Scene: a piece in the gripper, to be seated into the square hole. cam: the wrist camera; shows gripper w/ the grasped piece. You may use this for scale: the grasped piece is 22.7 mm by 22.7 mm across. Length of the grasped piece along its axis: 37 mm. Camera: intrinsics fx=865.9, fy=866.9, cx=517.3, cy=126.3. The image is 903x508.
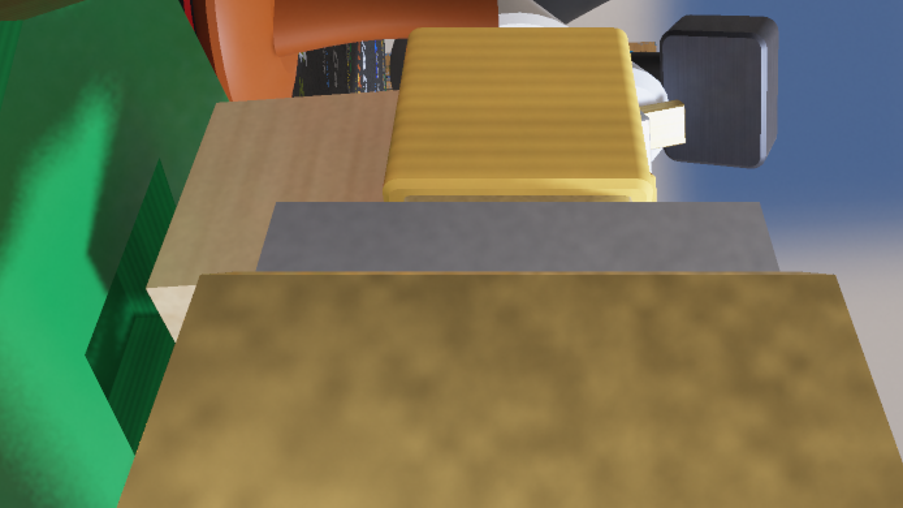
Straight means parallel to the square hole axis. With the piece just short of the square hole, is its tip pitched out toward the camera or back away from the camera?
Back away from the camera
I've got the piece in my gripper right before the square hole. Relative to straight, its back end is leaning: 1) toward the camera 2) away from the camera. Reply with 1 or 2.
1
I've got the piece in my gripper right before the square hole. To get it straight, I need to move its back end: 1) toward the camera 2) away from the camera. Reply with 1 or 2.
2
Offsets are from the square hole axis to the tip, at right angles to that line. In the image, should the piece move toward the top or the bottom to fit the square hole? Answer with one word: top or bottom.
bottom
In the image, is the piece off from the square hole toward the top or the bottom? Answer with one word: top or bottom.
top
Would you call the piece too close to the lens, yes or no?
Yes
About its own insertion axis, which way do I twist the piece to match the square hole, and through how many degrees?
Clockwise, through 2 degrees.
